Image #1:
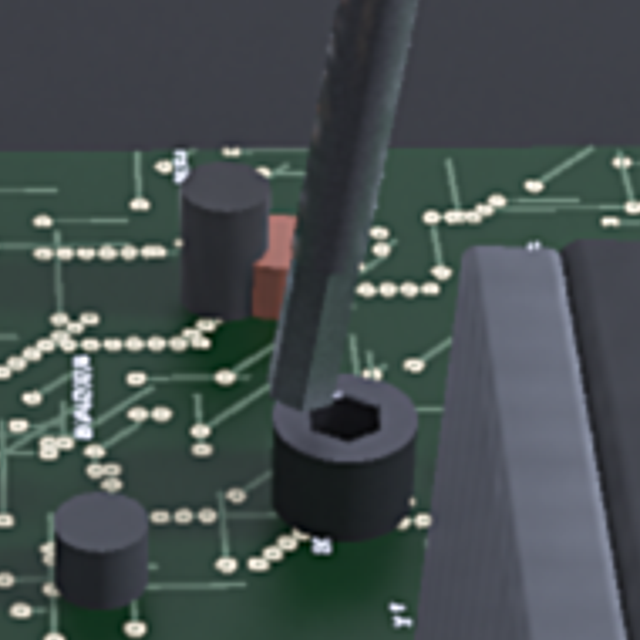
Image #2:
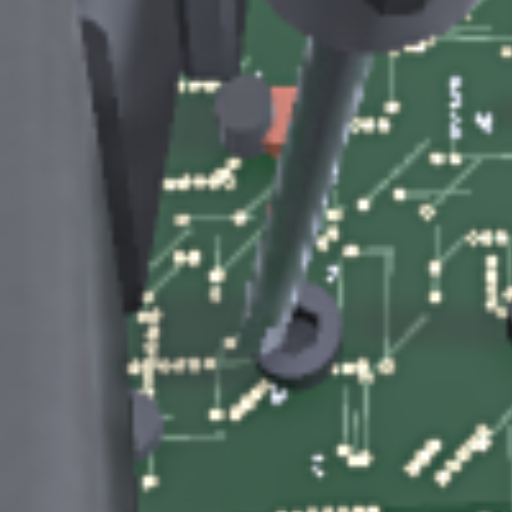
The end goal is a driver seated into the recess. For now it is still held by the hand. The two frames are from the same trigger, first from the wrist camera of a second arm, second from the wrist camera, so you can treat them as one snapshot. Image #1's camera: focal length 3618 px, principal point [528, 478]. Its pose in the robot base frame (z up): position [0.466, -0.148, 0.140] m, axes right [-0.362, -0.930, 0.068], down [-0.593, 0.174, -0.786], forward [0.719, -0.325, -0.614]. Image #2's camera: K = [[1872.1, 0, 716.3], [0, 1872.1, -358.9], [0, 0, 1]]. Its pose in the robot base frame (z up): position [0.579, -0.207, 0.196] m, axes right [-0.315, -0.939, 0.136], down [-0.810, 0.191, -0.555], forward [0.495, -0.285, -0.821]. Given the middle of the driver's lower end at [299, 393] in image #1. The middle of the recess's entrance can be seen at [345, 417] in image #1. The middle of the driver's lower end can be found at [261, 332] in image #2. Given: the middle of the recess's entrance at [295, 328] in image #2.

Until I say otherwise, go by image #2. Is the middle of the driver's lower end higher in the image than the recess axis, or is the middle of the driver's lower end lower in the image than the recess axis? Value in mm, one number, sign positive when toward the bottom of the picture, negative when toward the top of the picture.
1.1
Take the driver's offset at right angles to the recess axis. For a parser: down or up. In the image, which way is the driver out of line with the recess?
down
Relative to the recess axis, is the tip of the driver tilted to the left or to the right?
Left
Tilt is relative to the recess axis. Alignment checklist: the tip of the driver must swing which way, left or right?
right
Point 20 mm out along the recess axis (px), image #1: [358, 132]
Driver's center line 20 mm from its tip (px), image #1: [357, 105]
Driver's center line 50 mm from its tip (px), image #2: [312, 149]
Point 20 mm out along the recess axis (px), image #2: [283, 269]
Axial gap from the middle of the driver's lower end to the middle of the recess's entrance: 2.4 mm
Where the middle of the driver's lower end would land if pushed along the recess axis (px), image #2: [263, 339]
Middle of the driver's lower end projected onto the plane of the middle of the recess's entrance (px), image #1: [298, 426]
